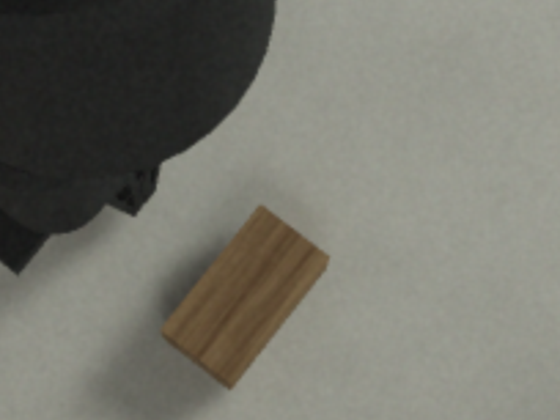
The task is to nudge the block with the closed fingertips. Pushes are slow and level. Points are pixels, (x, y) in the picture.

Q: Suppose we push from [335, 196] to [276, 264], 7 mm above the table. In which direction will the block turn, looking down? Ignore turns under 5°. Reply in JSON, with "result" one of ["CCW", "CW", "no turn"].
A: {"result": "no turn"}
